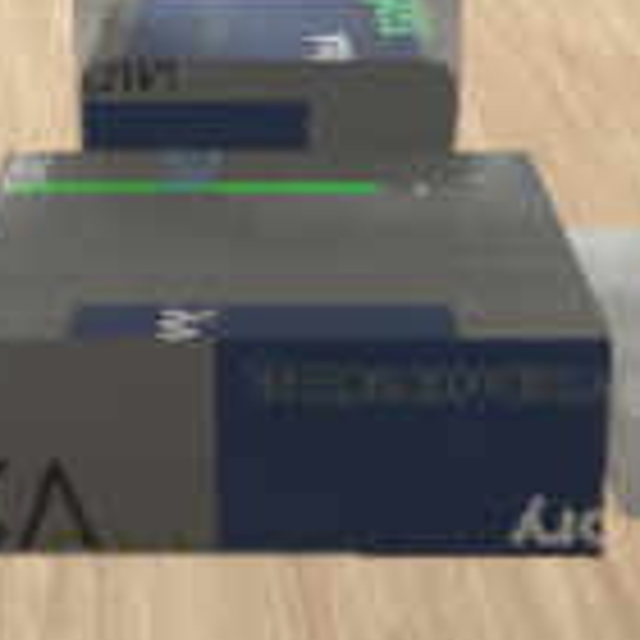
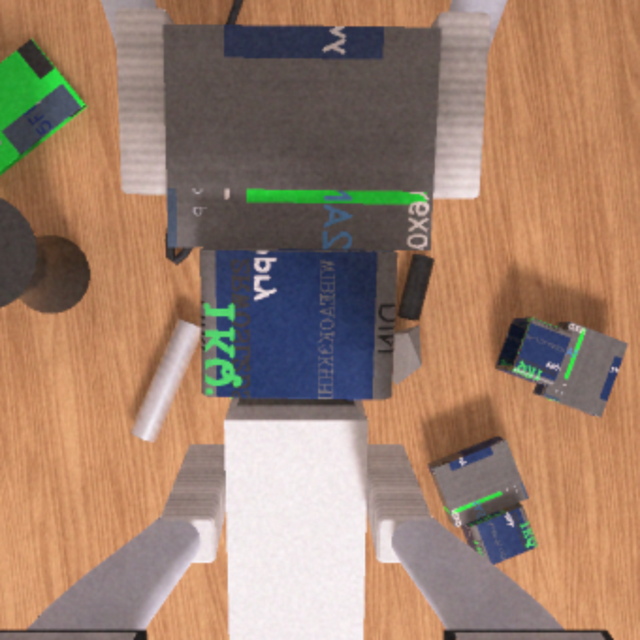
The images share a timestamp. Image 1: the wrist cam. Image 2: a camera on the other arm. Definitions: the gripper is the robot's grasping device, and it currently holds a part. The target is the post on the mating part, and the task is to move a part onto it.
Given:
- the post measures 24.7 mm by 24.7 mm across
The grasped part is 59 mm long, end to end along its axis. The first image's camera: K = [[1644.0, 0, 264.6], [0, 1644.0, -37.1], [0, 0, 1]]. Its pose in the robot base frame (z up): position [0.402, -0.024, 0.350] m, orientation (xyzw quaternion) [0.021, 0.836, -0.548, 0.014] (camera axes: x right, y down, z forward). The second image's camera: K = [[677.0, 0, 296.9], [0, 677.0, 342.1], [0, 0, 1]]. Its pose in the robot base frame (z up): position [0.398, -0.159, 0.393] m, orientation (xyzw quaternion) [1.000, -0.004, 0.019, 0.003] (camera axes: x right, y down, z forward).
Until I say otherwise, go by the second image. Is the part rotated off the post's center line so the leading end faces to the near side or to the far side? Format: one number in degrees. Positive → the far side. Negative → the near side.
-1
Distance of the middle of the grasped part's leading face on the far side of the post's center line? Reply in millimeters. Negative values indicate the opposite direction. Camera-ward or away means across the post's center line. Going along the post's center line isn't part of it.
-2.0
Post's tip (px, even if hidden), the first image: [270, 153]
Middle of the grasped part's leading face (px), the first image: [268, 144]
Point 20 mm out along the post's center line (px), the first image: [273, 225]
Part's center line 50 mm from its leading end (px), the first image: [267, 384]
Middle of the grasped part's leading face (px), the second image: [297, 376]
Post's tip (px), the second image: [296, 389]
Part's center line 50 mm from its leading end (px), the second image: [301, 92]
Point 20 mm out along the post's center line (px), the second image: [296, 284]
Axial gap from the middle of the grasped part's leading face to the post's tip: 3.1 mm
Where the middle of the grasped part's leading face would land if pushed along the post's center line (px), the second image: [297, 392]
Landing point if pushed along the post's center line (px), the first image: [268, 134]
